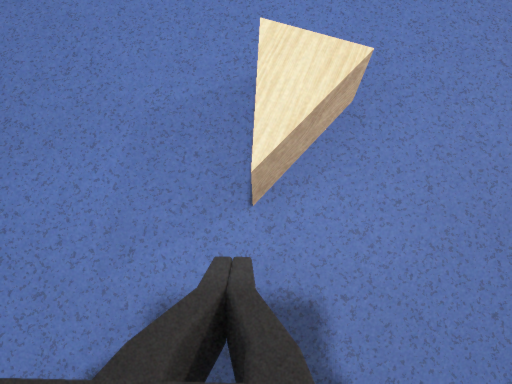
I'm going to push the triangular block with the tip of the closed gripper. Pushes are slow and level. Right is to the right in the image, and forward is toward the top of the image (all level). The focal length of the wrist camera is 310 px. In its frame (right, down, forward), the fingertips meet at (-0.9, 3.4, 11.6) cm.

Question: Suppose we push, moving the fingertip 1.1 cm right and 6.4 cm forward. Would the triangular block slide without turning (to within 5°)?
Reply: No.

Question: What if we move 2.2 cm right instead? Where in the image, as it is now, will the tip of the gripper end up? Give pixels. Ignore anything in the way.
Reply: (290, 281)
